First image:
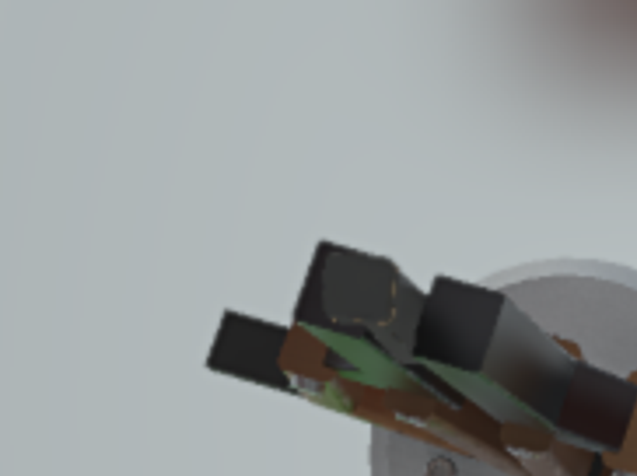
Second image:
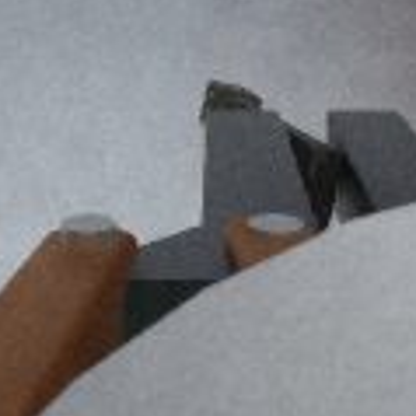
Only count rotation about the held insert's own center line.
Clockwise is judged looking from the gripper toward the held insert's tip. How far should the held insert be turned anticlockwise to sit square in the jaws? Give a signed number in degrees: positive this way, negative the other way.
13
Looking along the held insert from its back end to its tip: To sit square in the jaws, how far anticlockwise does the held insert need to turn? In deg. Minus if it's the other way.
13
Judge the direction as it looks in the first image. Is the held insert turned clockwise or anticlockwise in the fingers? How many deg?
Anticlockwise, 13°
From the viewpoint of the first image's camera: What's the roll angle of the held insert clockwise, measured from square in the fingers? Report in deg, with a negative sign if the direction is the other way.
-13
